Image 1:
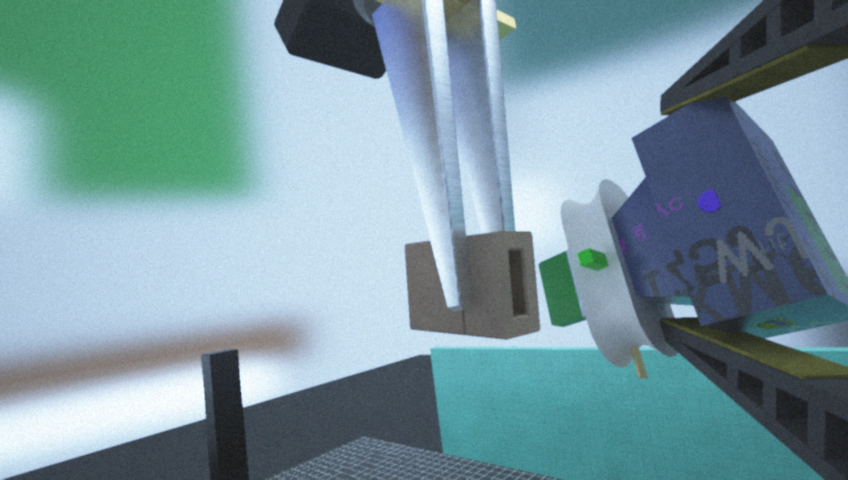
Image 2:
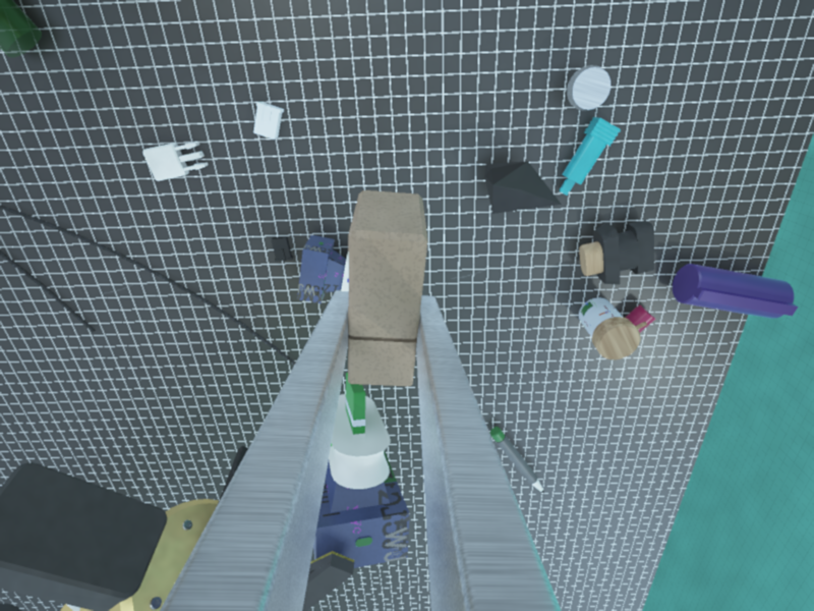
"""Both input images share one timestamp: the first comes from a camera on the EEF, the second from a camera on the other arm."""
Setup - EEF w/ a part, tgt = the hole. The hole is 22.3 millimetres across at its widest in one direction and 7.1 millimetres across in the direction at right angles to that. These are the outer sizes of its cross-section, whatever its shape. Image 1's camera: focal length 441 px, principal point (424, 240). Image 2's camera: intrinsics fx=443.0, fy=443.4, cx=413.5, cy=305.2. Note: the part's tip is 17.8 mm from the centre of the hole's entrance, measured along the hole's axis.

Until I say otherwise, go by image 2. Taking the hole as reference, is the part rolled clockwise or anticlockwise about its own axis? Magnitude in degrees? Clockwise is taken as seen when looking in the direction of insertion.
14° clockwise

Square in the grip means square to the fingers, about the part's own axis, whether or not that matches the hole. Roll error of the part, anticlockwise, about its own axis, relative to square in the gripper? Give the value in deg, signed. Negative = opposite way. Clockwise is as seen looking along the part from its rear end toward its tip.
-16

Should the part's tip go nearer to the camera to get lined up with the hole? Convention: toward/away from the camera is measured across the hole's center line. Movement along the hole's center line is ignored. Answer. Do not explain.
Yes

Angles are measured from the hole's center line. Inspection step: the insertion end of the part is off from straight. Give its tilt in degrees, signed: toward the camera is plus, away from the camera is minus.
-18°

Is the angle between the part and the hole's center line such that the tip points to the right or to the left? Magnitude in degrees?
1° left
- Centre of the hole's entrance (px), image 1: (518, 283)
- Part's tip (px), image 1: (548, 295)
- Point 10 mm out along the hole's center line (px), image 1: (543, 282)
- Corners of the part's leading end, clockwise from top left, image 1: (538, 264), (546, 267), (560, 326), (551, 325)
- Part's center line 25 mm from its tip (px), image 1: (627, 264)
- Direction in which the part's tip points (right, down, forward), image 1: [-0.61, 0.40, 0.68]
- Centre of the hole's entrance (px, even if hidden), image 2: (382, 350)
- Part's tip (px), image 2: (355, 381)
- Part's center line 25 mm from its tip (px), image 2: (354, 442)
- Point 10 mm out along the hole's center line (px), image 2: (380, 372)
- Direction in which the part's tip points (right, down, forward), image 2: [0.04, -0.97, -0.23]
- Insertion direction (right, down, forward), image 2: [0.08, -0.85, -0.52]
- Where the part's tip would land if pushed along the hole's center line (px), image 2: (355, 343)
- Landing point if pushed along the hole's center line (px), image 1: (501, 294)
